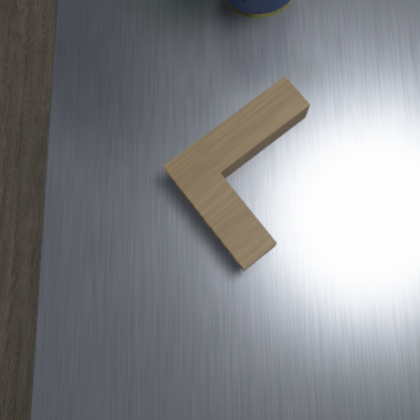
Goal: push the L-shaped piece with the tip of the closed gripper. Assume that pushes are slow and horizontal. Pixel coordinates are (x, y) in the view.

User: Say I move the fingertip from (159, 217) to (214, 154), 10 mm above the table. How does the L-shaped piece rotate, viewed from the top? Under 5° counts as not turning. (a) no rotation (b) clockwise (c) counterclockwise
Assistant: b
